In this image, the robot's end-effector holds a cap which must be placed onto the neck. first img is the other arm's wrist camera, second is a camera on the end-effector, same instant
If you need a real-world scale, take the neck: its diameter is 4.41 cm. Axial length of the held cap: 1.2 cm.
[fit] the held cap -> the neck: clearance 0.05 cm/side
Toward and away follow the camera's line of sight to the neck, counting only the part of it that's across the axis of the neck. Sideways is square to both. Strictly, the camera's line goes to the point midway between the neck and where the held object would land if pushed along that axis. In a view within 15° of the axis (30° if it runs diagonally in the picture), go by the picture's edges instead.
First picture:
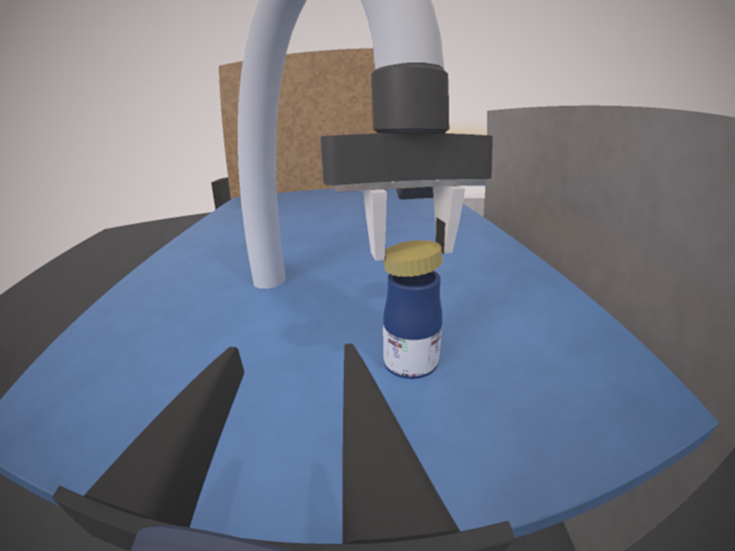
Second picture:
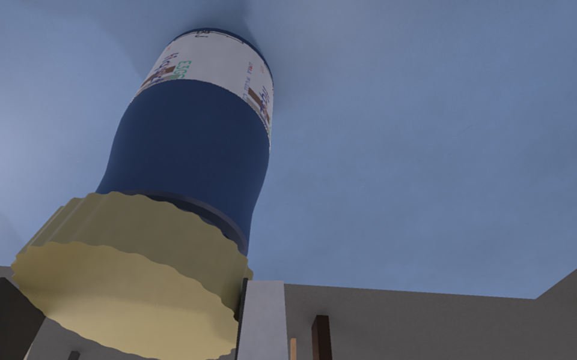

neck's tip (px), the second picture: (166, 248)
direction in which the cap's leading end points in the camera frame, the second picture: [0.13, -0.65, 0.75]
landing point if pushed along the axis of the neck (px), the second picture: (165, 236)
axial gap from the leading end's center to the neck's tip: 8.7 mm
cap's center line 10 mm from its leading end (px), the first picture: (411, 252)
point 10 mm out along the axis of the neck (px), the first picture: (414, 265)
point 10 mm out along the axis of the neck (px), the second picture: (156, 281)
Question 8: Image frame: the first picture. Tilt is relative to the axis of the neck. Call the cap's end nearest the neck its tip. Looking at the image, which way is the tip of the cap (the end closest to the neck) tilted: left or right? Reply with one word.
right
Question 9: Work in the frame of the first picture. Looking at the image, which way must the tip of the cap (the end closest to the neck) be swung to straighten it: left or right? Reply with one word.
left
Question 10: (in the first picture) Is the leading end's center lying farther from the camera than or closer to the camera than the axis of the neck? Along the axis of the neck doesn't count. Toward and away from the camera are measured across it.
farther
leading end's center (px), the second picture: (155, 265)
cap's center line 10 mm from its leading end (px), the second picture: (135, 303)
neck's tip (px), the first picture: (414, 276)
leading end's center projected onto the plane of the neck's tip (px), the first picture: (413, 273)
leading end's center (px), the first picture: (413, 263)
